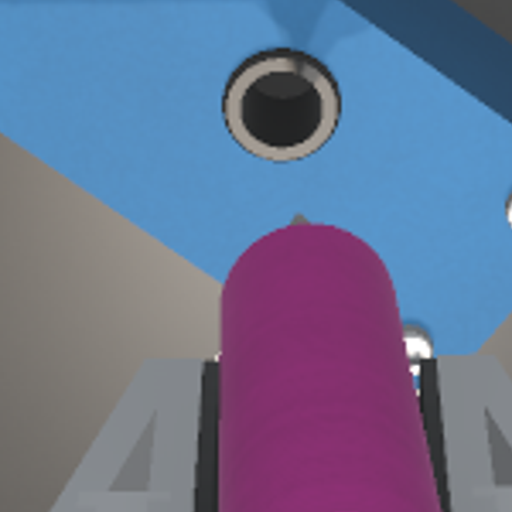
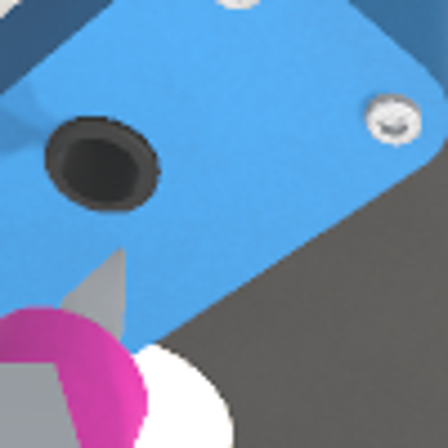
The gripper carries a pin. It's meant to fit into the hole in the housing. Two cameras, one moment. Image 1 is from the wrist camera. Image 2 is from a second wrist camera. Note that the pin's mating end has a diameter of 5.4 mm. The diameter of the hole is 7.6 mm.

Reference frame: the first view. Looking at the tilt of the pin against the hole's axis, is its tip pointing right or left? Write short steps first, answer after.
Tip at (298, 217)
30 mm back along its center line: (320, 428)
If it were straight, that would be at (297, 477)
The difference has a component of 22.4 px right
At about 14.92 px/mm, that's 22.4 / 14.92 = 1.5 mm
Its tail end leans asin(1.5 / 30) = 3° that way, so its tip points left
Final answer: left

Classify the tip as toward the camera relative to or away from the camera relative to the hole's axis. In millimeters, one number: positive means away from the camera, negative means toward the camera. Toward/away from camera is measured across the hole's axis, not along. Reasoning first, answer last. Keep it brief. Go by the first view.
The first view: tip at (298, 217), hole at (281, 109)
The second view: tip at (121, 252), hole at (99, 170)
Let g be the gap along the axis, d the offset away from the first view's camera, and s the offset to the right in the first view
s ≈ 1.7 mm
In the first view it looks 8.7 mm out along the axis: 0.49 g + 0.87 d - 0.01 s = 8.7
In the second view it looks 5.8 mm out along the axis: 0.69 g - 0.1 d - 0.72 s = 5.8
Solving: g = 10.8 mm, d = 4.0 mm
Final answer: 4.0

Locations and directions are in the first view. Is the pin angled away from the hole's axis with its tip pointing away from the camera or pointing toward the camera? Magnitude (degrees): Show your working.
If it were straight, the pin would be seen about 33° from end-on
It's seen about 26° from end-on
Its tail end leans 33 - 26 = 7° toward the camera, so its tip points away from the camera
Final answer: away, 7°
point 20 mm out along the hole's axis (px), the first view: (278, 239)
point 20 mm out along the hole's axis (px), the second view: (51, 338)
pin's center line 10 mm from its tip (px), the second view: (84, 334)
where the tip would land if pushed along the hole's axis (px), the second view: (143, 166)
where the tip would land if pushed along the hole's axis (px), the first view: (299, 149)
